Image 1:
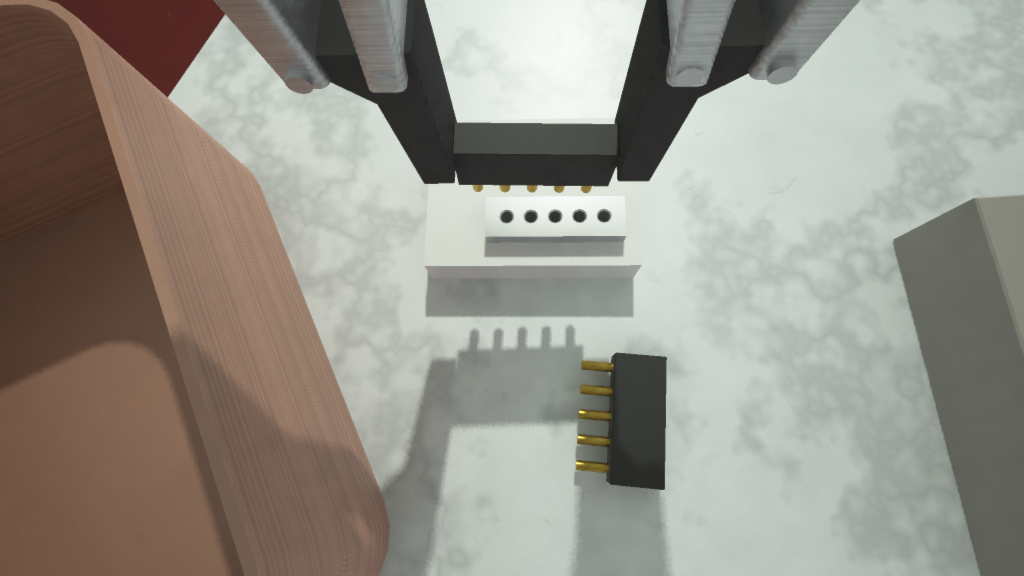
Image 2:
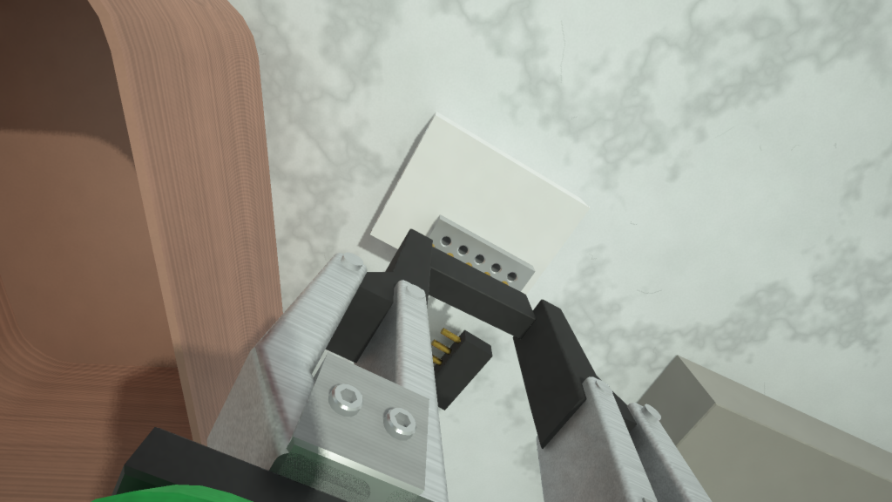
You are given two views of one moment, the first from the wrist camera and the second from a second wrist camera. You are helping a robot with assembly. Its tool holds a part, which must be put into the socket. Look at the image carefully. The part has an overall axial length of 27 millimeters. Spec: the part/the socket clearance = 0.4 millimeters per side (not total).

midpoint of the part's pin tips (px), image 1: (531,187)
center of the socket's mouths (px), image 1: (555,216)
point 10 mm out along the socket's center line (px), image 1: (556,203)
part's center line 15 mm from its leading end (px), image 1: (534,162)
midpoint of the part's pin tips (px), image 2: (468,266)
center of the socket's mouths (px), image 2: (479,259)
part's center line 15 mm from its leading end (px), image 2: (471,285)
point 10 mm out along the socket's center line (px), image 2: (481,269)
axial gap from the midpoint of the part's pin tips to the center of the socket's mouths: 17.9 mm
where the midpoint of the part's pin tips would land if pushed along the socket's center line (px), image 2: (466,248)
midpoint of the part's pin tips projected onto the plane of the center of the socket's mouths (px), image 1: (532,212)
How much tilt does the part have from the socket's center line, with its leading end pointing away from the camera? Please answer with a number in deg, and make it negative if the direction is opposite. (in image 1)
0
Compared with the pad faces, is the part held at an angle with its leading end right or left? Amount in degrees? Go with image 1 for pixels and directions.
3 deg left
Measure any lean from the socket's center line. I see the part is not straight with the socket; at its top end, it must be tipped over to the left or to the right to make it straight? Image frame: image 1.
It must be tipped to the left.
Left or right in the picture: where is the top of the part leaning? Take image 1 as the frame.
Right
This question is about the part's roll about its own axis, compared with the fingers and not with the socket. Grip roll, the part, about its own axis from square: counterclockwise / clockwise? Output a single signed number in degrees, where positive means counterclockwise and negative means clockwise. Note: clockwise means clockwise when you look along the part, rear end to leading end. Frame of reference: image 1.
0
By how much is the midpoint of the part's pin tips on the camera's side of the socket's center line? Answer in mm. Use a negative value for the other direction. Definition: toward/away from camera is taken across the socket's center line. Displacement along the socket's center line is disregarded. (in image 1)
-1.2
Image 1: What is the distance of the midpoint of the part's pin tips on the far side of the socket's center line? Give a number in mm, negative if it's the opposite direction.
1.2
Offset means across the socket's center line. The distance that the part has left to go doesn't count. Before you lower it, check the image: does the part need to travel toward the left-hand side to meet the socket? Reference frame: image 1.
No
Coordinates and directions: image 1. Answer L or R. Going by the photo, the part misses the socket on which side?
L
